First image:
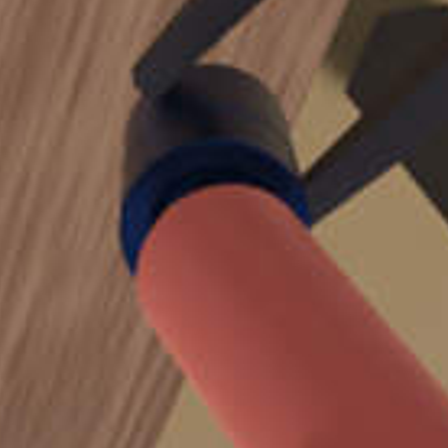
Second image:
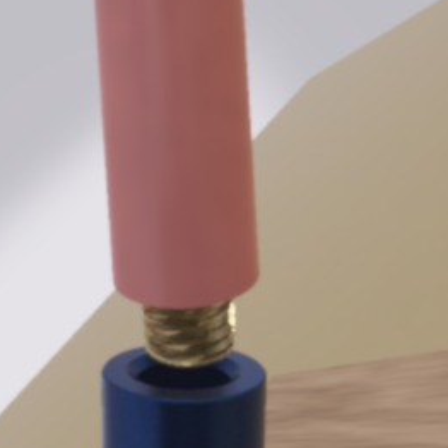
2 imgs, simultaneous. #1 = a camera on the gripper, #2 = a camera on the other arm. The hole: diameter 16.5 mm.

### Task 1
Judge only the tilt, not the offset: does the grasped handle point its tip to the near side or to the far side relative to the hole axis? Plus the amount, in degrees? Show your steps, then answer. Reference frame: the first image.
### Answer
Tip at (202, 241)
50 mm back along its center line: (299, 367)
If it were straight, that would be at (213, 407)
The difference has a component of 26.3 px to the near side
At about 7.75 px/mm, that's 26.3 / 7.75 = 3.4 mm
Its rear end leans asin(3.4 / 50) = 4° that way, so its tip points to the far side
=> far side, 4°
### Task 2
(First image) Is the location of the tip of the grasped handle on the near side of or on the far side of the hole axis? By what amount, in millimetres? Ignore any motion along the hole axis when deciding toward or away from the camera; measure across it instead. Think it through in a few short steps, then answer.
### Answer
The first image: tip at (202, 241), hole at (215, 230)
The second image: tip at (190, 346), hole at (183, 368)
Let g be the gap along the axis, d the offset away from the first image's camera, and s the offset to the right in the first image
s ≈ -2.1 mm
In the first image it looks 1.5 mm out along the axis: 0.38 g + 0.93 d + 0.01 s = 1.5
In the second image it looks 3.9 mm out along the axis: 0.94 g + 0.2 d - 0.27 s = 3.9
Solving: g = 3.5 mm, d = 0.2 mm
=> far side, 0.2 mm
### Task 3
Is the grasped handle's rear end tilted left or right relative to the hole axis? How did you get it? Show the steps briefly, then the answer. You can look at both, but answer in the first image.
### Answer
Tip at (202, 241)
50 mm back along its center line: (299, 367)
If it were straight, that would be at (213, 407)
The difference has a component of 88.3 px right
At about 8.52 px/mm, that's 88.3 / 8.52 = 10.4 mm
Its rear end leans asin(10.4 / 50) = 12° that way, so its tip points left
=> right
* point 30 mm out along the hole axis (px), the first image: (223, 317)
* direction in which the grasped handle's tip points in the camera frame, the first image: [-0.29, -0.15, 0.94]
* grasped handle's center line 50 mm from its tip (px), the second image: (172, 59)
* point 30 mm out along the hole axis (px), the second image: (185, 196)
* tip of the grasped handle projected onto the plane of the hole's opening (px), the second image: (189, 365)
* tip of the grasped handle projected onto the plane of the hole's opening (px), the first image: (201, 232)
